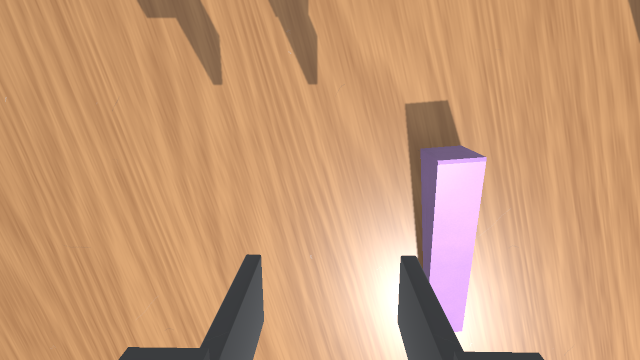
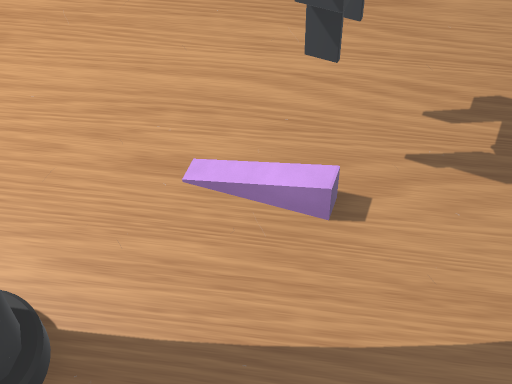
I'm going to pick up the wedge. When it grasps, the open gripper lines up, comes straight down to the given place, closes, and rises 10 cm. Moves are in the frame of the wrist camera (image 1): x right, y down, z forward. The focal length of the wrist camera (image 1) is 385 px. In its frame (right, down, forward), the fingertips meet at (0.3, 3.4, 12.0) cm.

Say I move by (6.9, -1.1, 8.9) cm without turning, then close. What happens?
It's held firmly, and lifts cleanly.

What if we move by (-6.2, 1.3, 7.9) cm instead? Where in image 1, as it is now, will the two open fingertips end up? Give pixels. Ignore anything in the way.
(165, 269) and (246, 270)

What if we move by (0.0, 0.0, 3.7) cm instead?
(276, 262) and (379, 263)
